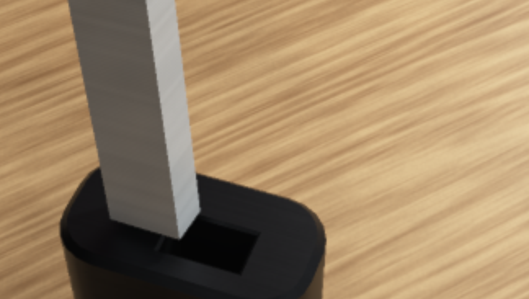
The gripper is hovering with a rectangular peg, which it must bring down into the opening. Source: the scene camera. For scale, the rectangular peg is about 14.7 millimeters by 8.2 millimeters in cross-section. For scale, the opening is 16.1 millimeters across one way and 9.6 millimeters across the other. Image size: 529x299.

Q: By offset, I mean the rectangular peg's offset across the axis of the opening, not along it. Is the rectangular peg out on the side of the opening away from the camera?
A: Yes
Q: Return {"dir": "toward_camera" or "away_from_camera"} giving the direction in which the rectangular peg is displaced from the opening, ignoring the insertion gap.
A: {"dir": "away_from_camera"}
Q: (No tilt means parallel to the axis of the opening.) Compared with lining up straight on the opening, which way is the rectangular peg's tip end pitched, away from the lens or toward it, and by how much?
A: Toward the lens, 8°
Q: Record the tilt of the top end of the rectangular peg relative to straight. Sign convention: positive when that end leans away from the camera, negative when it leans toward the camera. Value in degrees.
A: 8°
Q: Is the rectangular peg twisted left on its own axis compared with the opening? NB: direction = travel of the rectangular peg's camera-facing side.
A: yes
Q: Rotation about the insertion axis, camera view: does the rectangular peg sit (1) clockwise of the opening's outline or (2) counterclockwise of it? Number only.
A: 1
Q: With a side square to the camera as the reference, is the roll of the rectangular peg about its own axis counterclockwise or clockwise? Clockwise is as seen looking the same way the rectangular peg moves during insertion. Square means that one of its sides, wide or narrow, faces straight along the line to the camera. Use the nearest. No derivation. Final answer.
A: clockwise
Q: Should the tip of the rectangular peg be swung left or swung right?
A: It should be swung left.
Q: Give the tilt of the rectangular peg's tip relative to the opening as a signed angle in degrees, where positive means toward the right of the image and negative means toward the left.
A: +2°
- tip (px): (155, 216)
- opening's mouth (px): (207, 241)
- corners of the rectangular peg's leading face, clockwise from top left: (132, 192), (200, 212), (179, 240), (110, 220)
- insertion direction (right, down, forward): [0.02, 0.60, 0.80]
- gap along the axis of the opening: 2.7 mm
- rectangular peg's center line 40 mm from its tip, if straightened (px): (137, 57)
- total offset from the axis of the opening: 10.5 mm
